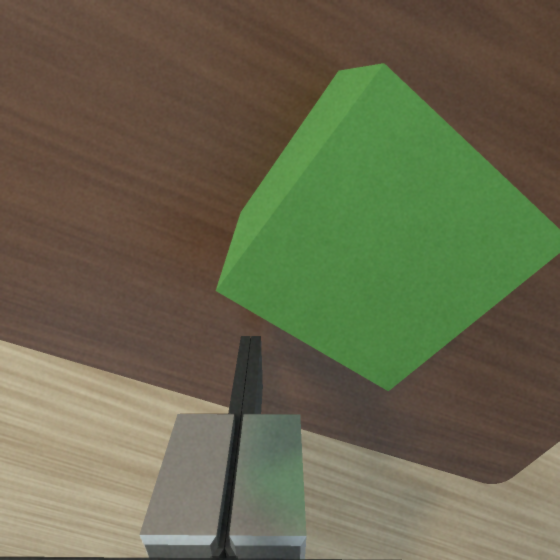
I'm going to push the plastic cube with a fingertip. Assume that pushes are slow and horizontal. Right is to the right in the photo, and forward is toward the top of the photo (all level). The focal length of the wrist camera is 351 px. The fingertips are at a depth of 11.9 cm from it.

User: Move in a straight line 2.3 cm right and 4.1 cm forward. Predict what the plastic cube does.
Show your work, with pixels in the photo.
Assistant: The push goes from [252, 361] to [329, 250].
In the photo, it goes mostly up.
The center of mass is at [362, 223]. Projected to the push's height, it's at [356, 212].
The push's line passes through the center of mass.
Pushing up, through the center of mass, slides it with almost no turn.
Answer: It slides along with almost no turn.

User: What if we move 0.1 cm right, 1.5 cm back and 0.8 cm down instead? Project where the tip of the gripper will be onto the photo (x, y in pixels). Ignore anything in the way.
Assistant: [257, 376]

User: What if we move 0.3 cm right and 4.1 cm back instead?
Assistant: [263, 439]
